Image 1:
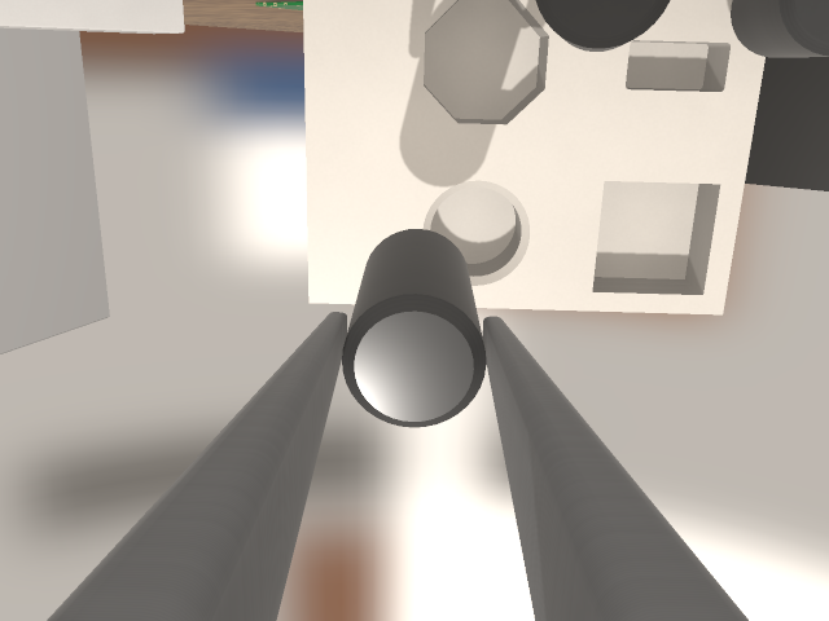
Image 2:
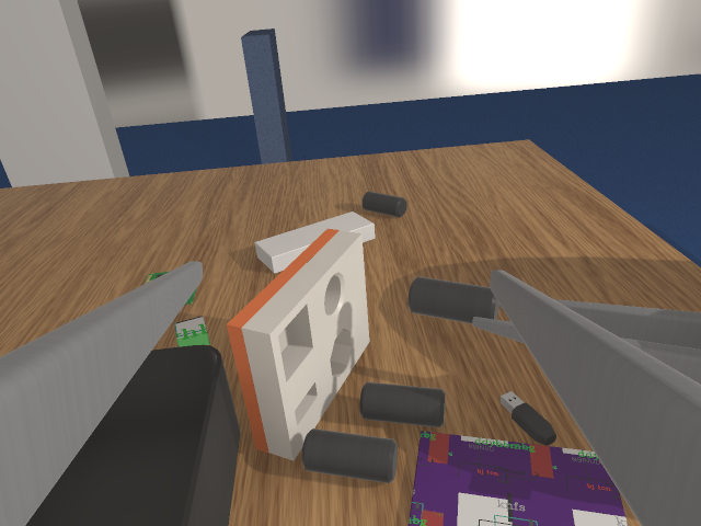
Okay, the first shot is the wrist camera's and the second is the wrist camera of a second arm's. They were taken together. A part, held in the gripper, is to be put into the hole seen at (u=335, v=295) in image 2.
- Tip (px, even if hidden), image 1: (416, 277)
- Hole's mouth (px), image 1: (476, 234)
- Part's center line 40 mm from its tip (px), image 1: (414, 348)
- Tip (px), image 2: (412, 294)
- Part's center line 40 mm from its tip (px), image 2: (482, 306)
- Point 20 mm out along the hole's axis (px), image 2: (366, 301)
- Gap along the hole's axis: 43 mm
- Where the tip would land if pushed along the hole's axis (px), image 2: (345, 283)
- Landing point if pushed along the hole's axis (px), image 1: (417, 232)

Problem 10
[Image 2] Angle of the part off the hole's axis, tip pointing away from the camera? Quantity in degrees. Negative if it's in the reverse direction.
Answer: 0

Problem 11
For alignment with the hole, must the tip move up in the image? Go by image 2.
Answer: No

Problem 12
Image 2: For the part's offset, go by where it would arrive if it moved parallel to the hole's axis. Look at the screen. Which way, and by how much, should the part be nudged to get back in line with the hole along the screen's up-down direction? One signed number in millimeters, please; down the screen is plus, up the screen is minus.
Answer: +9 mm

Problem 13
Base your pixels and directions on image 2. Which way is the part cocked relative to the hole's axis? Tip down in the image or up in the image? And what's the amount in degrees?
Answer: 0 deg

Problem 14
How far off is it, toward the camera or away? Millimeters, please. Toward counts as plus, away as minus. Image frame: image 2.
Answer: -13 mm

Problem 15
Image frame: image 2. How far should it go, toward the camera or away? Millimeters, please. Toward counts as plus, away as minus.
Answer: +13 mm
